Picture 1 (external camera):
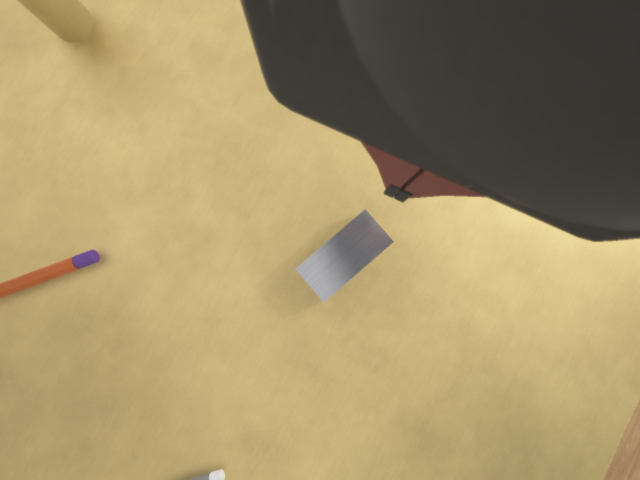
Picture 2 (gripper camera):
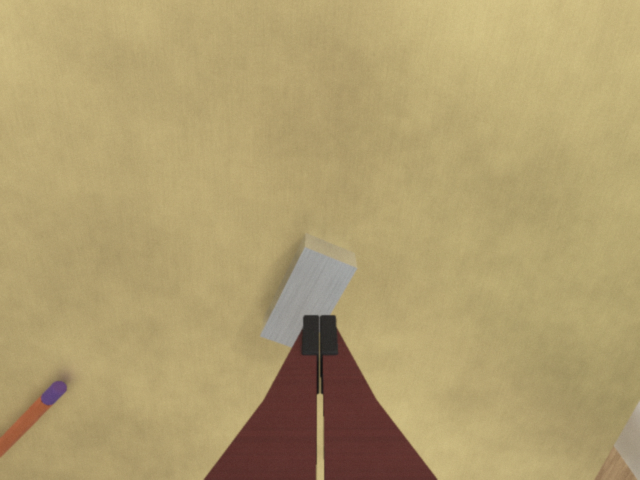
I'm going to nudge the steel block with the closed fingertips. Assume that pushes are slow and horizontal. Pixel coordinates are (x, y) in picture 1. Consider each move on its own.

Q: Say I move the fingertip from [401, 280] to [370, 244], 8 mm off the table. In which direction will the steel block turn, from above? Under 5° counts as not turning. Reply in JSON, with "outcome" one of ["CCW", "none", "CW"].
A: {"outcome": "CCW"}

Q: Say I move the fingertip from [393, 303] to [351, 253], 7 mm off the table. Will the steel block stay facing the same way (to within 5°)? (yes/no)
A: no

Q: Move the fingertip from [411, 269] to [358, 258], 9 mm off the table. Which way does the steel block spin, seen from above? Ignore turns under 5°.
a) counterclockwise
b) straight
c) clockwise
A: a

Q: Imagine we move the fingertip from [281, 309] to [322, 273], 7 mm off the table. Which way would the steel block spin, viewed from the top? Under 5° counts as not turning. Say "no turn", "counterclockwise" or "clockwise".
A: no turn

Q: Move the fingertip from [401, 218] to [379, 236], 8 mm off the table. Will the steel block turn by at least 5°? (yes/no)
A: no

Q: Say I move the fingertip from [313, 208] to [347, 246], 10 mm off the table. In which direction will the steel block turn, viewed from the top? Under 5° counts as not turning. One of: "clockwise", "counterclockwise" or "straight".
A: clockwise
